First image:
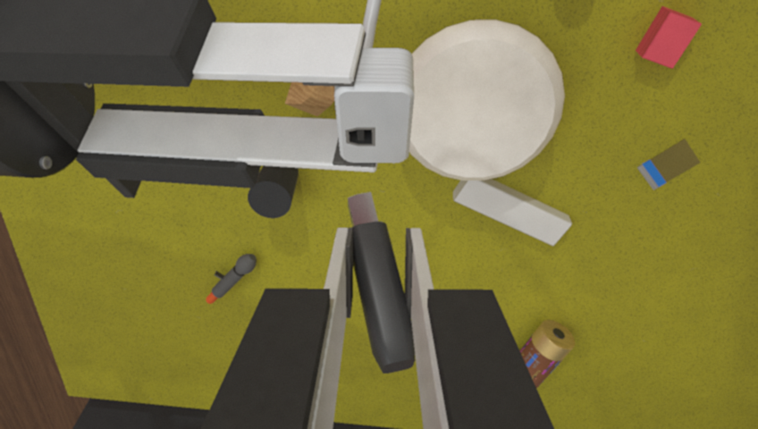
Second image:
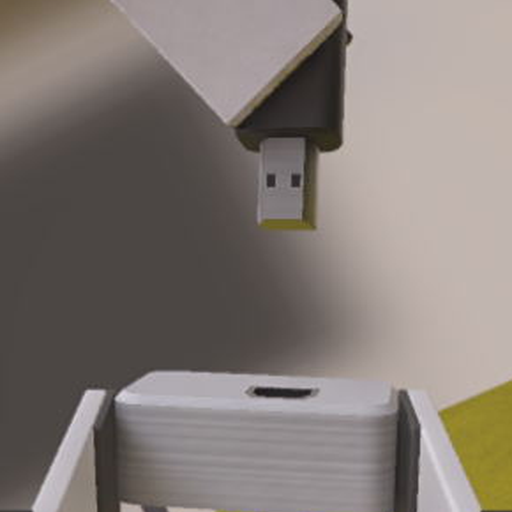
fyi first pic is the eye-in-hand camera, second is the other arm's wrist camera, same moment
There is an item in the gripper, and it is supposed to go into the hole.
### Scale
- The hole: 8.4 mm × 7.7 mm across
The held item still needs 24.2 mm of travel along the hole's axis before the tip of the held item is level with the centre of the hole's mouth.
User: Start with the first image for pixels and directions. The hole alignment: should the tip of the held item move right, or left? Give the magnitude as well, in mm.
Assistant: 0.0 mm
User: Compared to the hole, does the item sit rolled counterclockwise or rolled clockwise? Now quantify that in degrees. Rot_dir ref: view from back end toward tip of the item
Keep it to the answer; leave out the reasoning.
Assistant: 2° clockwise
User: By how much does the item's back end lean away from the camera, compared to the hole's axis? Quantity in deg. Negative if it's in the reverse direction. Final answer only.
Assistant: -1
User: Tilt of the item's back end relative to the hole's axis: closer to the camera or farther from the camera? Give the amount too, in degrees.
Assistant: 1° closer
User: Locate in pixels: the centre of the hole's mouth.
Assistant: [360, 136]
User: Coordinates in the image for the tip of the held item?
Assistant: [359, 200]
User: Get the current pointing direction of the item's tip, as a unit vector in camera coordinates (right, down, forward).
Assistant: [-0.22, -0.86, 0.46]
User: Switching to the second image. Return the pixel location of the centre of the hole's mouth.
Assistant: [281, 393]
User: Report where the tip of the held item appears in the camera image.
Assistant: [285, 226]
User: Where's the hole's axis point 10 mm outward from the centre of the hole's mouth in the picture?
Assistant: [283, 325]
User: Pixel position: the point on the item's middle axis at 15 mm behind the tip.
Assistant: [289, 122]
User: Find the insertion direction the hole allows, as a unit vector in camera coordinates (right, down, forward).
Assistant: [-0.02, 0.99, 0.15]
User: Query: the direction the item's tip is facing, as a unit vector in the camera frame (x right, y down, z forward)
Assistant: [-0.04, 1.00, -0.07]
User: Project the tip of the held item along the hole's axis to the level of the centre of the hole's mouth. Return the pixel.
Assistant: [281, 393]
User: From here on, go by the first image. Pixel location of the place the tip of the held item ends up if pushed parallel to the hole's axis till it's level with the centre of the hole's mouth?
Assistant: [360, 136]
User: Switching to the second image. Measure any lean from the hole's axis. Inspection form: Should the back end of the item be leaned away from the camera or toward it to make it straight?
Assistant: The back end should be leaned 13° toward the camera.
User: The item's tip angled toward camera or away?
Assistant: toward
